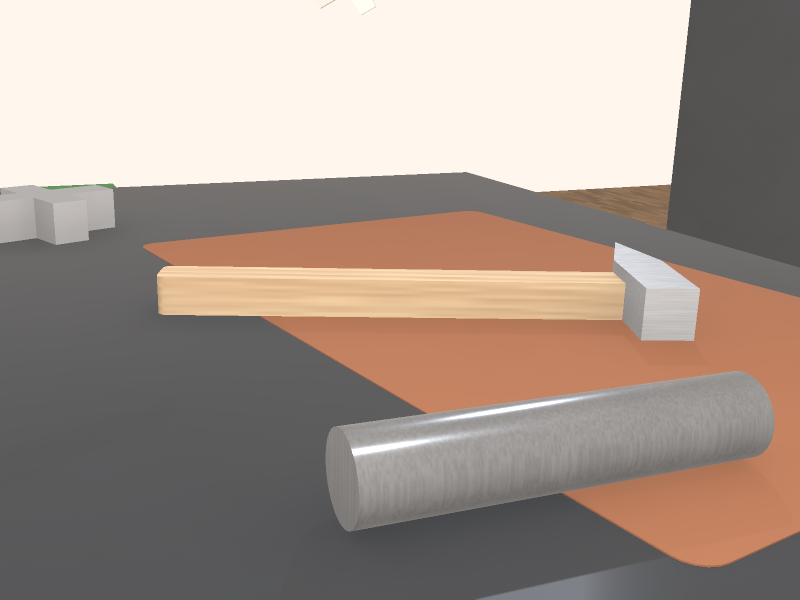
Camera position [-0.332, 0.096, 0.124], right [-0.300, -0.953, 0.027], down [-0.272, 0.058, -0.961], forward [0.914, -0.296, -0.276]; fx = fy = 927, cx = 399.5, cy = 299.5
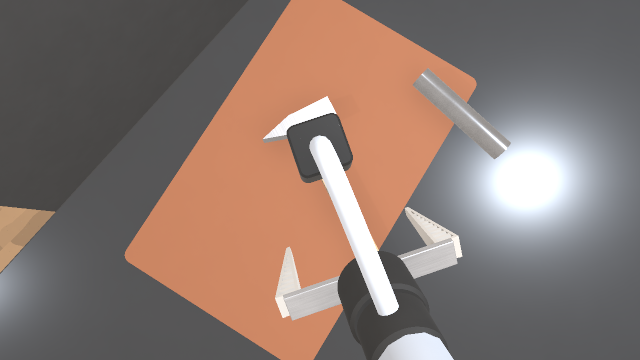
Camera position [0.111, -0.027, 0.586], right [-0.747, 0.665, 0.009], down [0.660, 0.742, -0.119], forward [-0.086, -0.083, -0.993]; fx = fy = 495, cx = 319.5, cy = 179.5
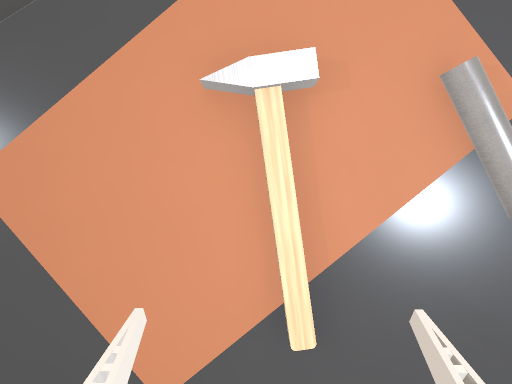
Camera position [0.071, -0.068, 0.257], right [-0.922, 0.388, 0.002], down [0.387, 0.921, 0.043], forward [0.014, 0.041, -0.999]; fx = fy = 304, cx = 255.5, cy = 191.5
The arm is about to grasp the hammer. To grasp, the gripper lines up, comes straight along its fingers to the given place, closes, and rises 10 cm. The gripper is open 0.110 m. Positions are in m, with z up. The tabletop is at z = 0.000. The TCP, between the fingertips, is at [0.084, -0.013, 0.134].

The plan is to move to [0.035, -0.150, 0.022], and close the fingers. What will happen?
It slips out as the fingers close.

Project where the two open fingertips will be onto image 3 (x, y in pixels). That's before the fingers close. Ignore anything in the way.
[184, 60] and [329, 61]

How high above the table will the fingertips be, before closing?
0.022 m
